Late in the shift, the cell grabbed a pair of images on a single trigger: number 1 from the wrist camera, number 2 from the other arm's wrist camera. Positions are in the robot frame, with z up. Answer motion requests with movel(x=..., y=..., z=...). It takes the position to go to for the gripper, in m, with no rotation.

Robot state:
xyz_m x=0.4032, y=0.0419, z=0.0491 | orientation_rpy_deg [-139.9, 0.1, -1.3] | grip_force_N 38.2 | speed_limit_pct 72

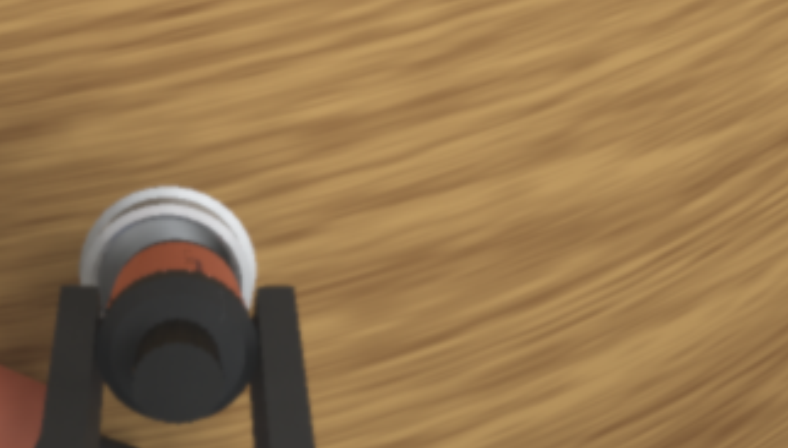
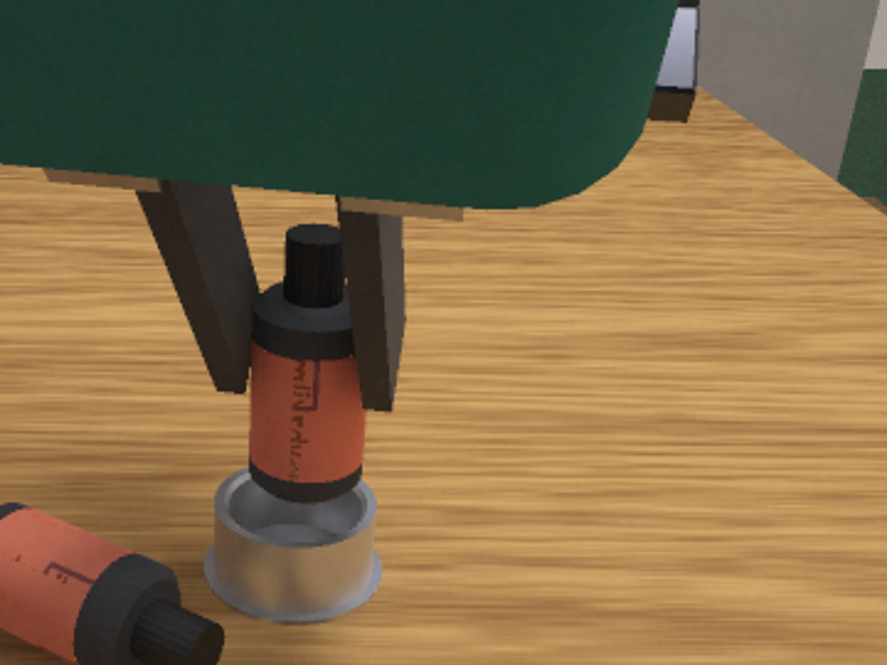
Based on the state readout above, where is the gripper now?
x=0.4032, y=0.0419, z=0.0491
